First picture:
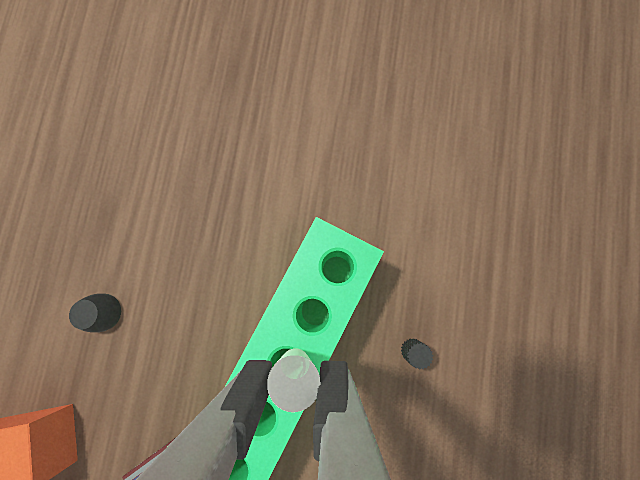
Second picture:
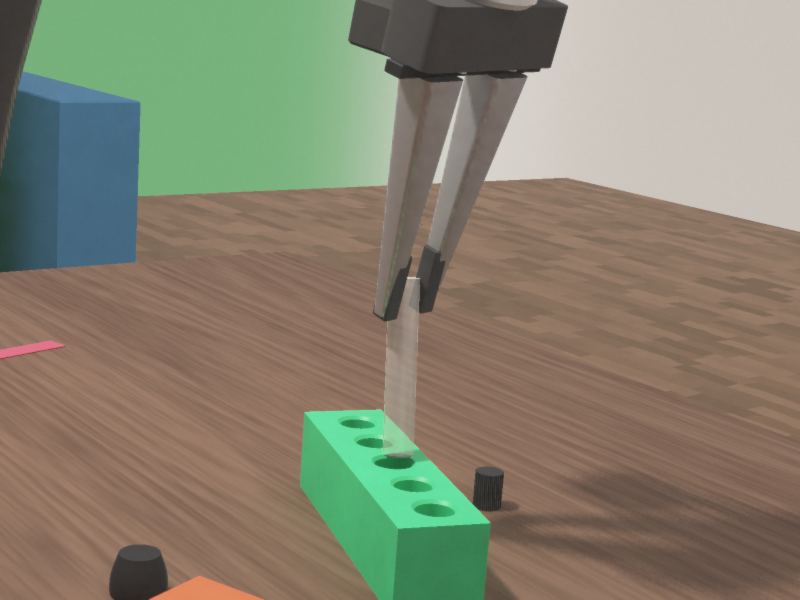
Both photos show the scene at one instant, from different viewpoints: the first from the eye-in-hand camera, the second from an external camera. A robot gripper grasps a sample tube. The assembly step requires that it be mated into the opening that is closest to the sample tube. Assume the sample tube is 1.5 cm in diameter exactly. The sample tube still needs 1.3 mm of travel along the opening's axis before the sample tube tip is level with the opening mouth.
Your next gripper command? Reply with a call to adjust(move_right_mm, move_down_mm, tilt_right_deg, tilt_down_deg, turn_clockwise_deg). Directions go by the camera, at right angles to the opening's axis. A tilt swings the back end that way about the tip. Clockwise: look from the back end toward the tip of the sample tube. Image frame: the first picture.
adjust(-5.1, 1.9, -6, 8, 0)

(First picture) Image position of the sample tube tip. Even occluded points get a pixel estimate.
(295, 363)

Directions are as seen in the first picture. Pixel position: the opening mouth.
(285, 366)

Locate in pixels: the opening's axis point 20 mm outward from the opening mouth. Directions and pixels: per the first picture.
(280, 376)

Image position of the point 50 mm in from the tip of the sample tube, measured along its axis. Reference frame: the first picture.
(294, 371)

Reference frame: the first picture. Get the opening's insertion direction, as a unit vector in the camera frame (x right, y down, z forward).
[0.03, 0.14, 0.99]

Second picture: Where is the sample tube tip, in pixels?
(398, 455)

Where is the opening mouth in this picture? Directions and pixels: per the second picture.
(393, 461)

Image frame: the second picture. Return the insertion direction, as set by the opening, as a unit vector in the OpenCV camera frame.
[-0.07, 0.97, 0.23]

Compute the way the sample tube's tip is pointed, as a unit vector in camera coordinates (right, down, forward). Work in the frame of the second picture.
[-0.04, 1.00, 0.06]

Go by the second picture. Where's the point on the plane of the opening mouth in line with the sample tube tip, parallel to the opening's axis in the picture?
(397, 458)

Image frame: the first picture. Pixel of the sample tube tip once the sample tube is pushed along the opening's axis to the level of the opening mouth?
(295, 362)

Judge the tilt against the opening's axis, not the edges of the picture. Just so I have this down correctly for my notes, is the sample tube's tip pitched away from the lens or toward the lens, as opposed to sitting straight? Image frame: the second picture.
Toward

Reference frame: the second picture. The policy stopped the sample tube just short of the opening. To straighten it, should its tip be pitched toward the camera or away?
Its tip should be pitched away from the camera.
